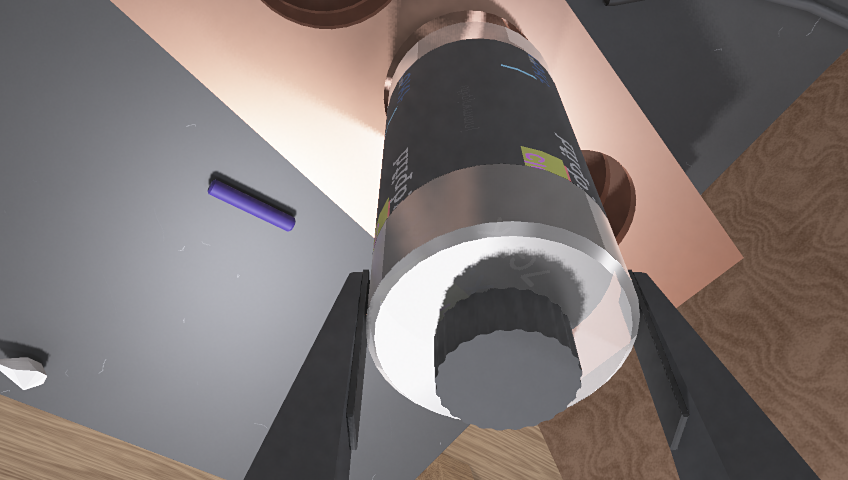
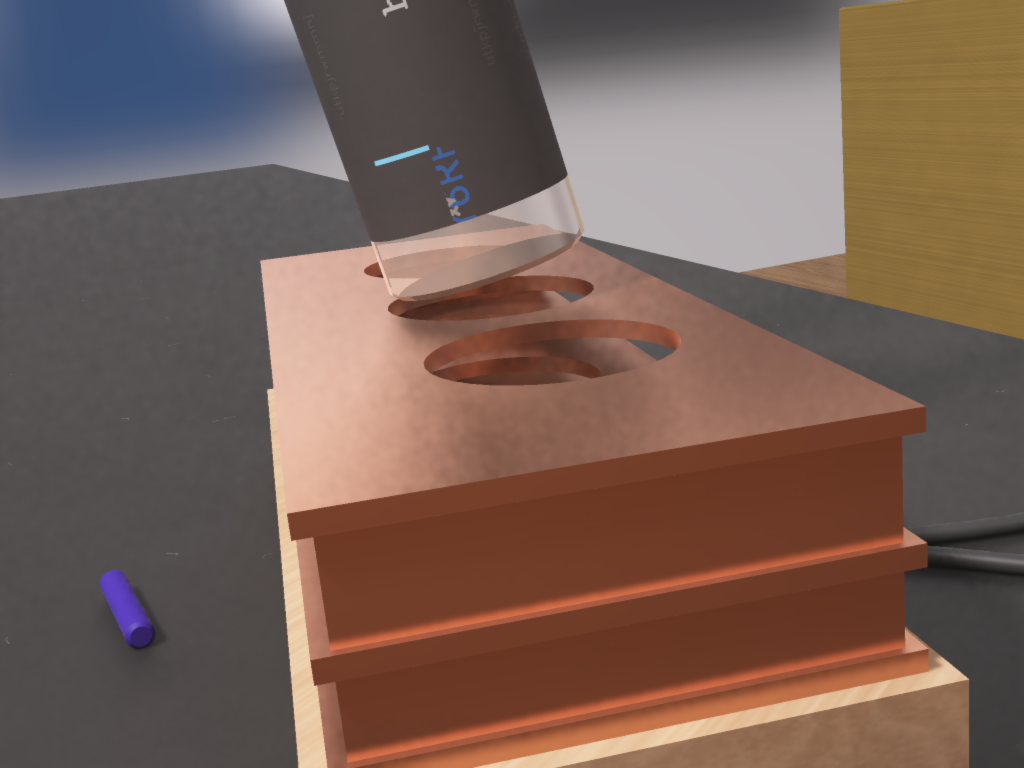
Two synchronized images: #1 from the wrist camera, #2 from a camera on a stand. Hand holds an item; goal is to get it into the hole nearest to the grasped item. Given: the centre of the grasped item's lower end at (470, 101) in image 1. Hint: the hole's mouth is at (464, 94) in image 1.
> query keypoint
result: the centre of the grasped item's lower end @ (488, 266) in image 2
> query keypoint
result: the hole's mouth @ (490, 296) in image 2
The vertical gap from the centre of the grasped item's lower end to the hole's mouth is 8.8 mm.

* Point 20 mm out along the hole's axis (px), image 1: (478, 112)
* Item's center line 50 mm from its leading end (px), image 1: (480, 173)
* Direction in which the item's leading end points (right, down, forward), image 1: [0.00, -0.59, 0.81]
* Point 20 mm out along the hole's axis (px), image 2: (483, 226)
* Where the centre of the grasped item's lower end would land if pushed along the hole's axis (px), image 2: (491, 296)
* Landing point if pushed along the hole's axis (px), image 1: (465, 94)
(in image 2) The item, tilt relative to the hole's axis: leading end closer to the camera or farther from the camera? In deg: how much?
0°
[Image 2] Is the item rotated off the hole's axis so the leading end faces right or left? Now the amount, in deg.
Right, 12°
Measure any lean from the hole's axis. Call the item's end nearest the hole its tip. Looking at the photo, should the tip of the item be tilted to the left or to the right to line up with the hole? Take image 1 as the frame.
To the left.
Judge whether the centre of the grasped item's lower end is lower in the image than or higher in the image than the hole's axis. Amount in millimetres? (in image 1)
0 mm
